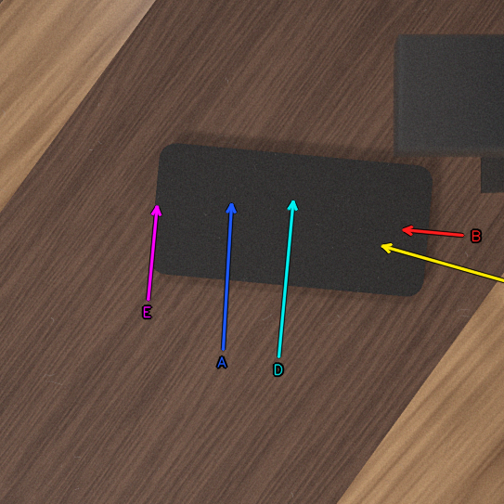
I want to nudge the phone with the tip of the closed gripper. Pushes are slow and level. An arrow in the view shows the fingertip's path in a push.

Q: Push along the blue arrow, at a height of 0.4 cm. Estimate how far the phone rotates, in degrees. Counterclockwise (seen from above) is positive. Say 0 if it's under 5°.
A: -28

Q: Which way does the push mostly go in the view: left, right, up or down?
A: up

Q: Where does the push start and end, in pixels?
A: From [223, 349] to [231, 204]
